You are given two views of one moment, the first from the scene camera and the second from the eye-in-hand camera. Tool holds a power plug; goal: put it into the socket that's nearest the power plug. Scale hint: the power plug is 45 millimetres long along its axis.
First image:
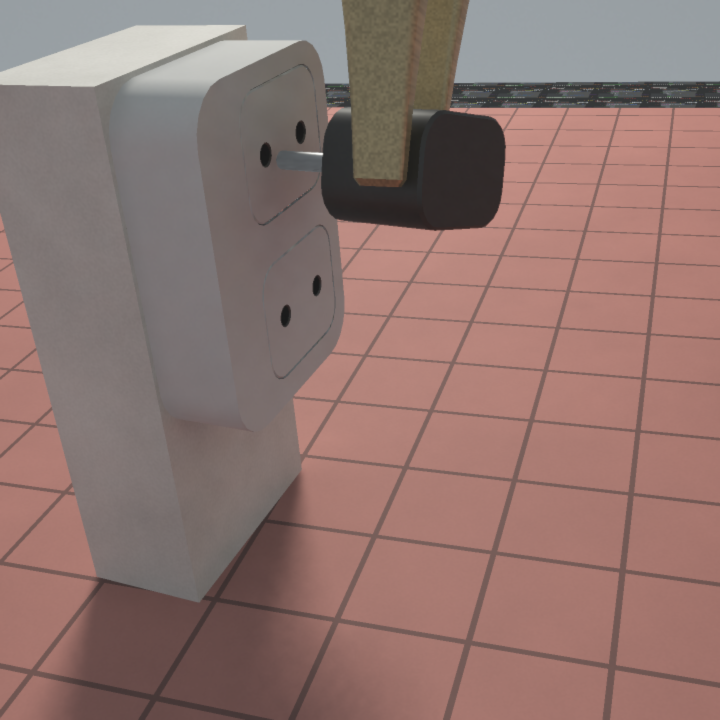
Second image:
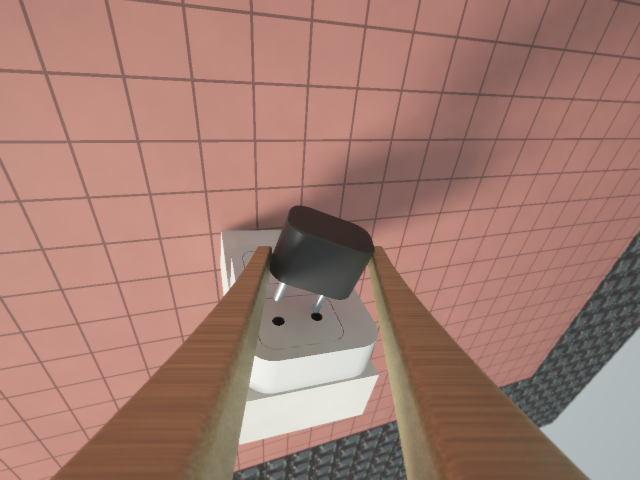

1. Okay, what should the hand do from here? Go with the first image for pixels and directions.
Swing the power plug's rear end 12° further from the camera, pivoting on its tip. Turn it 18° anticlockwise, as seen from its rear end. Move the power plug 0.004 m toward the top of the picture and 0.002 m nearer to the camera. Then guide it straight in.
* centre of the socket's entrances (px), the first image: x=283, y=143
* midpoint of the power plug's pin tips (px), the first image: x=305, y=161
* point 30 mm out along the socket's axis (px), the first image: x=399, y=148
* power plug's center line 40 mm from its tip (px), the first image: x=448, y=171
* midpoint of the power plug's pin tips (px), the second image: x=296, y=304
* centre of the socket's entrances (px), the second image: x=298, y=318
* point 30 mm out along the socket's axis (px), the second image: x=307, y=268
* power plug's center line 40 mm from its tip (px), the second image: x=328, y=237
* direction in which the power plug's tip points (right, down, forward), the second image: [-0.37, 0.80, 0.47]
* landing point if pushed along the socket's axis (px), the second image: x=295, y=312
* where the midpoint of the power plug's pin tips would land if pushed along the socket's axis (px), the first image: x=286, y=160
